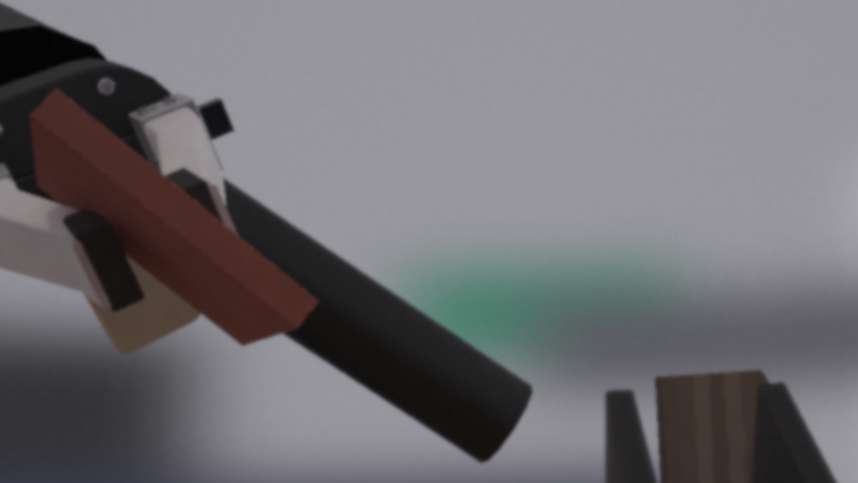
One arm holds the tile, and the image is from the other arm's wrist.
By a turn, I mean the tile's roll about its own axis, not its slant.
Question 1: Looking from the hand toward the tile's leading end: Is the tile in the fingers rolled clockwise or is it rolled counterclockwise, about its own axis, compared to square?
Clockwise

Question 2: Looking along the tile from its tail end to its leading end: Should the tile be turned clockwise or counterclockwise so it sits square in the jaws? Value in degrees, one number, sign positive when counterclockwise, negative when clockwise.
25.0
